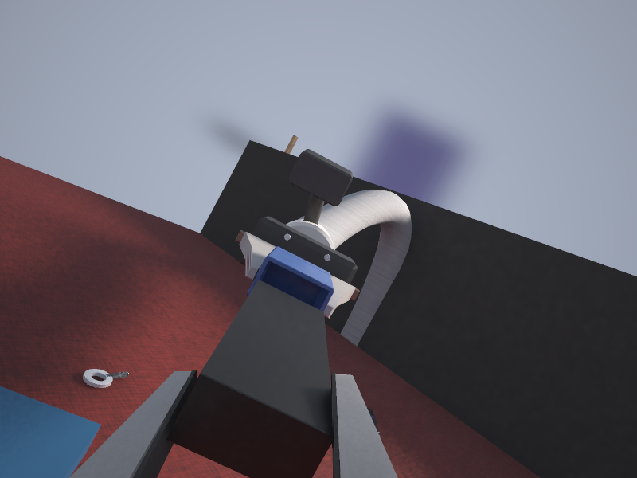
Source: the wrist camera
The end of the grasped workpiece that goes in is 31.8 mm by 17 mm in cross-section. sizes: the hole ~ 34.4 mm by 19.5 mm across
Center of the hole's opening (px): x=290, y=292
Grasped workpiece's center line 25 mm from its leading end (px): x=277, y=333
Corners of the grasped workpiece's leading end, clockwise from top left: x=258, y=279, x=323, y=311, x=306, y=344, x=241, y=313
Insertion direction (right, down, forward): [-0.01, -0.09, 1.00]
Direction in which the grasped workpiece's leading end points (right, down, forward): [-0.02, -0.12, 0.99]
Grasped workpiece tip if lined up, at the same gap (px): x=286, y=306
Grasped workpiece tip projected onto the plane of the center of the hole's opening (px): x=287, y=298
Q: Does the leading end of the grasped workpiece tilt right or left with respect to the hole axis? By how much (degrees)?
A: 0 deg
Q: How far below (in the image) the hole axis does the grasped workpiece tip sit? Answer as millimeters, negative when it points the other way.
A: 2.9
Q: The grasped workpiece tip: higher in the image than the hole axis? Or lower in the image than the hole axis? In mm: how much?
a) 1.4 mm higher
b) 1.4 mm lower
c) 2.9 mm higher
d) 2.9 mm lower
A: d
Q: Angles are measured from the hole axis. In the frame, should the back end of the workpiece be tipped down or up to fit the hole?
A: up
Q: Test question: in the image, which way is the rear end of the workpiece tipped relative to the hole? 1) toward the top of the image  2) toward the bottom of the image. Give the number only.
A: 2
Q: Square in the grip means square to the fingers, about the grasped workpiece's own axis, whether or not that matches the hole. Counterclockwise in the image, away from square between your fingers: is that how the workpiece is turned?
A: No
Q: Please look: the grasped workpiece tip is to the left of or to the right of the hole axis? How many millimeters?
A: 1.8 mm left
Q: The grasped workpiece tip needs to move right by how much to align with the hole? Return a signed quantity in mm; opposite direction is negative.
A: 1.8
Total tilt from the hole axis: 2 deg
